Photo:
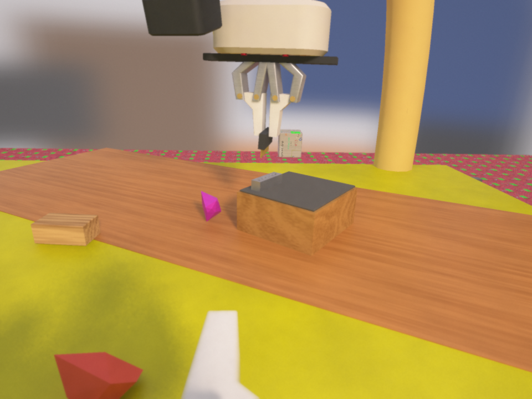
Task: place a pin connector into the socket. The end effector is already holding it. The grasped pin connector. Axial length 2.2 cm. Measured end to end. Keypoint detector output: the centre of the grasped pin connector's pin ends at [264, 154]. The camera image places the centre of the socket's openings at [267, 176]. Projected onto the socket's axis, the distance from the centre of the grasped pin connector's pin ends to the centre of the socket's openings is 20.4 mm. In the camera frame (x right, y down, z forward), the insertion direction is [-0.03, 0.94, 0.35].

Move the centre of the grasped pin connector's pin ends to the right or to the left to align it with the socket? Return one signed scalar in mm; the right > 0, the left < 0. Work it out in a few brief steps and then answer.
Leading end at [264, 154], socket at [267, 176]
Gap along the axis ≈ 20.4 mm
Pushed straight in, it lands at [263, 175]
Its miss has a component of 3.5 px to the left
Scale that way ≈ 1.07 px/mm
Offset = 3.5 / 1.07 = 3.3 mm
Answer: +3.3
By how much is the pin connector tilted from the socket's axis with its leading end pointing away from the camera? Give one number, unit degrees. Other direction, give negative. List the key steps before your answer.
If it were straight, the pin connector would be seen about 77° from end-on
It's seen about 74° from end-on
Its upper end leans 77 - 74 = 3° nearer to the camera, so its leading end points further from the camera
Answer: +3
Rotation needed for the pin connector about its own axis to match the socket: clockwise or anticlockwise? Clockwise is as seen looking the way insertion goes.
Clockwise
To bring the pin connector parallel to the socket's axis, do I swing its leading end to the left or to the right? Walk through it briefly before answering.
Leading end at [264, 154]
20 mm back along its center line: [266, 132]
If it were straight, that would be at [265, 132]
The difference has a component of 1.5 px to the right
At about 1.11 px/mm, that's 1.5 / 1.11 = 1.4 mm
Its upper end leans asin(1.4 / 20) = 4° that way, so its leading end points to the left
Answer: Right
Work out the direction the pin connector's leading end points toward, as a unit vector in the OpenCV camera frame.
[-0.09, 0.91, 0.39]
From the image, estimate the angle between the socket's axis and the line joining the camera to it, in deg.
73°
